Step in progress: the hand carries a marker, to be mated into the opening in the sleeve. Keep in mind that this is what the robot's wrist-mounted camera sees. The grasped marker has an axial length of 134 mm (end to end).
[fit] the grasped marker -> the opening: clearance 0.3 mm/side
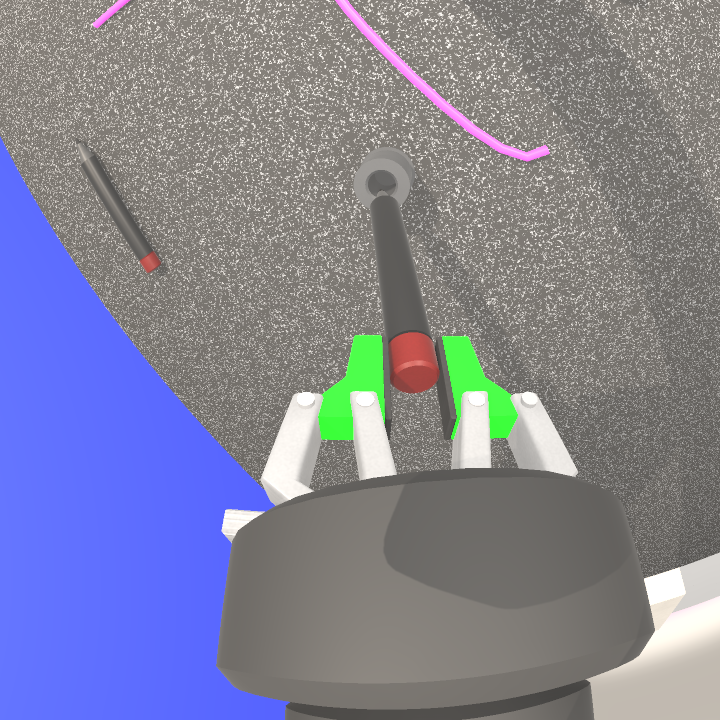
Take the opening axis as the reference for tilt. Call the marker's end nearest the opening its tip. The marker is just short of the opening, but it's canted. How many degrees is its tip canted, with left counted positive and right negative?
+10.2°

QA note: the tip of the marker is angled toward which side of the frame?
Left

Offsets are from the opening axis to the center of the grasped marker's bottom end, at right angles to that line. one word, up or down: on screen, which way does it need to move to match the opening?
up

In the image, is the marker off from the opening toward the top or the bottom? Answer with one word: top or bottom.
bottom

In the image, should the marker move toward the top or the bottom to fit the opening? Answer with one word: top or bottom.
top

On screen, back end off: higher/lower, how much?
Lower, 10.4°

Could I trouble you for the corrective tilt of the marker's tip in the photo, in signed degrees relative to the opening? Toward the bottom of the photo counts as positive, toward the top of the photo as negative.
+10.4°

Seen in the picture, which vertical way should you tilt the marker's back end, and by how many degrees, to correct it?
Up, 10.4°
